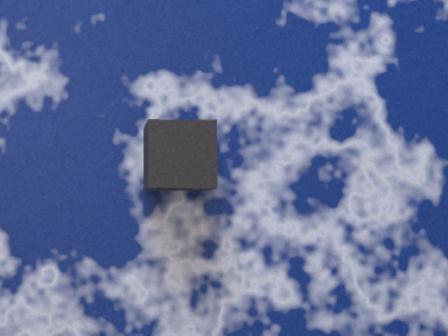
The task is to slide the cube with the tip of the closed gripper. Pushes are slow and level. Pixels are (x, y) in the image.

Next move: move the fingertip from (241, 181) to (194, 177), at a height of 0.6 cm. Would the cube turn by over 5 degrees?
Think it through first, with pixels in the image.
In the image, it goes mostly left.
The center of mass is at (178, 156).
The push's line passes below the center of mass.
Pushing left, below the center of mass, turns it clockwise.
Answer: Yes
